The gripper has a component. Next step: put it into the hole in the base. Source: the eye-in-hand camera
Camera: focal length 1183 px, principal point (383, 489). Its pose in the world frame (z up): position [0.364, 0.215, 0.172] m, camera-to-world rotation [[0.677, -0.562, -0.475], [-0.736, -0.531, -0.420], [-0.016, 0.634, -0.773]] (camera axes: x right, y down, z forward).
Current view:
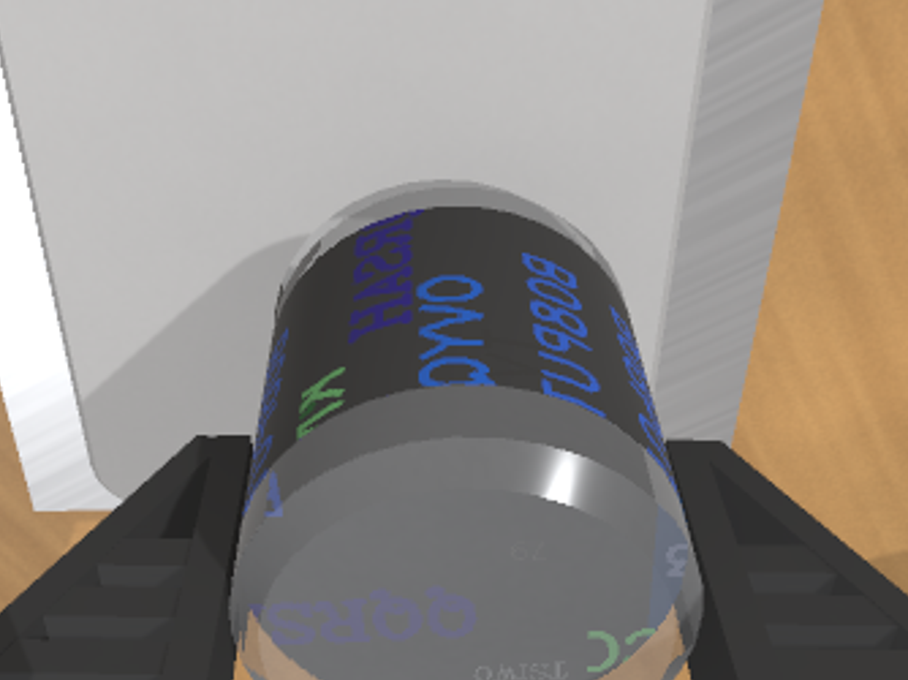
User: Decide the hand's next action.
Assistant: Move the component 0.9 mm left and 4.5 mm away from the camera. Then guide it straight in.
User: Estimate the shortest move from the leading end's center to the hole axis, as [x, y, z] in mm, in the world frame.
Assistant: [-3.7, -2.6, 0.0]
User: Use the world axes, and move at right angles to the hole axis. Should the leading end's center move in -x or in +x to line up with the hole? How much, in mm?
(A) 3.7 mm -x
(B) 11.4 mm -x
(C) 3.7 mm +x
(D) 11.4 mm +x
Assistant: A
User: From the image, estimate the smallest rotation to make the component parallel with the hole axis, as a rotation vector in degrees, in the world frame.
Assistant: [0, 0, 0]
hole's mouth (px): (439, 334)
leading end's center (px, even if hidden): (449, 339)
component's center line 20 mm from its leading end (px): (457, 489)
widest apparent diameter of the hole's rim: 331 px
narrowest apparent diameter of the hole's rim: 282 px
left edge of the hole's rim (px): (275, 343)
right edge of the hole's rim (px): (605, 326)
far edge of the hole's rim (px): (445, 464)
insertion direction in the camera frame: [0.02, -0.63, 0.77]
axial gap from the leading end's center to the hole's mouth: 8.0 mm
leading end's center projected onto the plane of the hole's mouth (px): (447, 291)
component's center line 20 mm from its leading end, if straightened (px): (457, 489)
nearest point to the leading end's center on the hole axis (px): (441, 383)
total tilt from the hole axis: 0 degrees
